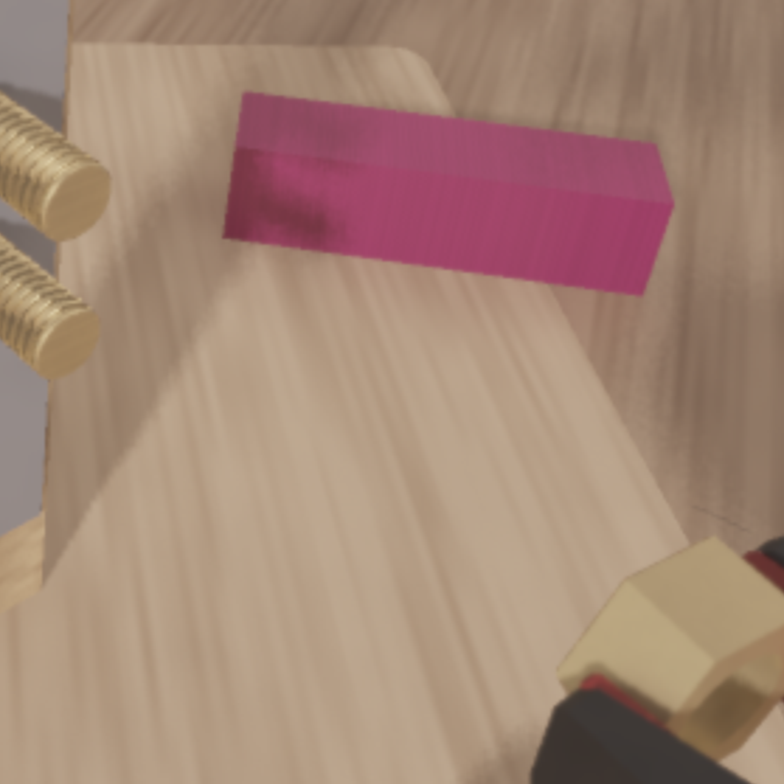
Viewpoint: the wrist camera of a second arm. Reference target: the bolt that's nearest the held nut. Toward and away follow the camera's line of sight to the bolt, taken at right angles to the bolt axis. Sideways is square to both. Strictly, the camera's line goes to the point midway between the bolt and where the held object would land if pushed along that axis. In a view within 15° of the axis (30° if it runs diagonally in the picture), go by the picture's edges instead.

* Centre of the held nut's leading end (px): (641, 625)
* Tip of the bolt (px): (78, 203)
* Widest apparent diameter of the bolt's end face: 89 px
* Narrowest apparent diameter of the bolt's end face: 55 px
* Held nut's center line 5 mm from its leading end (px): (691, 672)
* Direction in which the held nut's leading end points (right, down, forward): [-0.48, -0.51, 0.72]
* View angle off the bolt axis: 51°
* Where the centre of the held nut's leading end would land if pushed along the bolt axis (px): (82, 203)
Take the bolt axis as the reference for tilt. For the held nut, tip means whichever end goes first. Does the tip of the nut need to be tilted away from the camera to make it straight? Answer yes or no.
no
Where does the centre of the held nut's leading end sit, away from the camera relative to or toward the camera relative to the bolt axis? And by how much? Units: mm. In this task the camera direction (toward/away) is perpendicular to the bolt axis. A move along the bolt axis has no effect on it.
Away, 1 mm
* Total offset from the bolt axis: 1 mm
